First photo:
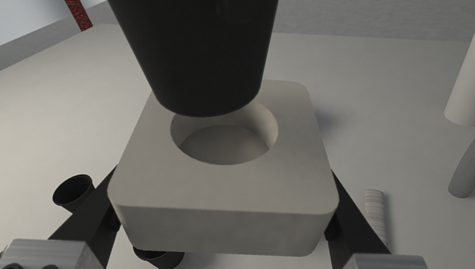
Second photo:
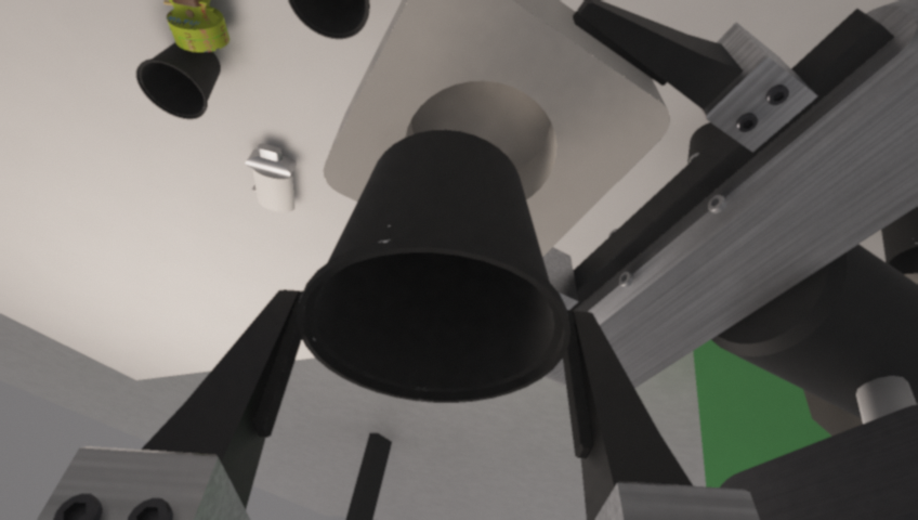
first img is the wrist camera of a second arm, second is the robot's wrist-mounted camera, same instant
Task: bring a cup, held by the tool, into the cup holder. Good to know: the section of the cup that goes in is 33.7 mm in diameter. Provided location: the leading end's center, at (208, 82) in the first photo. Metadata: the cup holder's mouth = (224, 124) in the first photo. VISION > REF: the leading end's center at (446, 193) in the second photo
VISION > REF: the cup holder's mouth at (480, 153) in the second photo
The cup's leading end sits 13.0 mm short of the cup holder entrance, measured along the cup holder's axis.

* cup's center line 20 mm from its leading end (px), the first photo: (200, 19)
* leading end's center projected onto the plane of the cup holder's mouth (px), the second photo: (449, 161)
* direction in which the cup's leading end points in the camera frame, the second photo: [0.04, -0.75, 0.66]
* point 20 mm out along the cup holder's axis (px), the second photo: (479, 205)
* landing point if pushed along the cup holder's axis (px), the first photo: (209, 114)
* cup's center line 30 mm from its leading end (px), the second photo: (436, 300)
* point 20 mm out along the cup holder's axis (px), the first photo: (225, 72)
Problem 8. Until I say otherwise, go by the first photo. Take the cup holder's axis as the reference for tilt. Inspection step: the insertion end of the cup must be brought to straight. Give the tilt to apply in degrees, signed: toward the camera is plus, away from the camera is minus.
2°
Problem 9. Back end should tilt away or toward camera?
away
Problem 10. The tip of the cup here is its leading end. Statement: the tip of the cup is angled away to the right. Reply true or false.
true
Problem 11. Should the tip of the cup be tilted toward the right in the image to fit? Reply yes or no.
no
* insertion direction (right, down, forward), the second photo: [0.04, -0.69, 0.72]
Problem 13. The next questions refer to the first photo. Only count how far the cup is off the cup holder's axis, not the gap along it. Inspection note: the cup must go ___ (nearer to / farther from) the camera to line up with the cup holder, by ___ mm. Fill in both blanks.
Nearer to, 5.5 mm
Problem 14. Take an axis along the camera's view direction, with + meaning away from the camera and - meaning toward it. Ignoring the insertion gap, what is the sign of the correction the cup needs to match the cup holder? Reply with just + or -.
-
